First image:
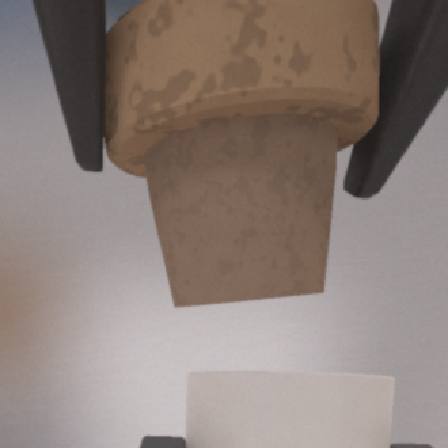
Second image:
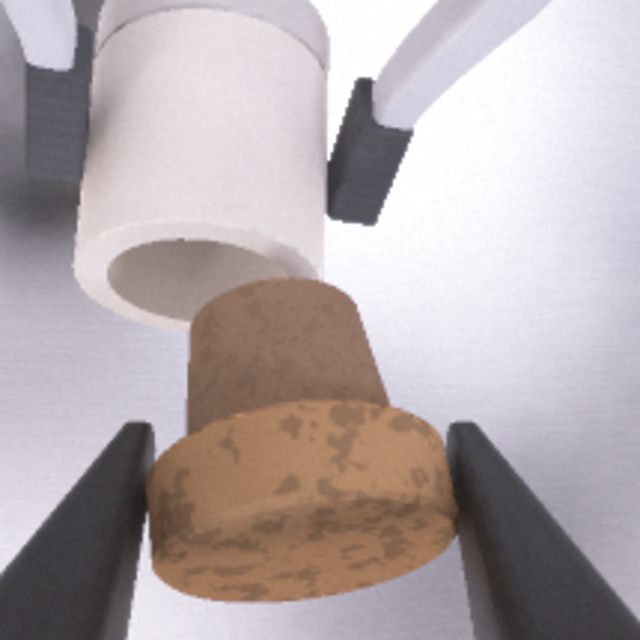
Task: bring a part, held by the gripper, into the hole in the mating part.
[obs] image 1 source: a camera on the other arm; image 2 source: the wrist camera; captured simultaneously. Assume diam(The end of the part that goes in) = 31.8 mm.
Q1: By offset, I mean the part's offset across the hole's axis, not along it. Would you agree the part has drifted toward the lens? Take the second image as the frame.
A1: Yes

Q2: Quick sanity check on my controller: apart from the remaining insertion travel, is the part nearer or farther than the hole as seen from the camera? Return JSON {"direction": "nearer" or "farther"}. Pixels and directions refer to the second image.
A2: {"direction": "nearer"}

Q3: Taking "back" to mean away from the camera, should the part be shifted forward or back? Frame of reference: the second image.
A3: back

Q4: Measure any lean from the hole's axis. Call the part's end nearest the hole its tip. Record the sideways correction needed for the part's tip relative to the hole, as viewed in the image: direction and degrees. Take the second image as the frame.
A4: Right, 8.8°

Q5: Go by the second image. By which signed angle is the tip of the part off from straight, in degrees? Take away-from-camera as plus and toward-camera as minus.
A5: +8.6°

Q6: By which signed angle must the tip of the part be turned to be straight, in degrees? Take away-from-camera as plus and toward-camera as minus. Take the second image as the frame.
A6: -8.6°

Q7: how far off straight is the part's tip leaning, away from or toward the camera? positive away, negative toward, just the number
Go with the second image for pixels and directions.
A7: +8.6°

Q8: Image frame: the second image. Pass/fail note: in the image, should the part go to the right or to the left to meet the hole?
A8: To the left

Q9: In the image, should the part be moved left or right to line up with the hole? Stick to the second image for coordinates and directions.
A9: Left
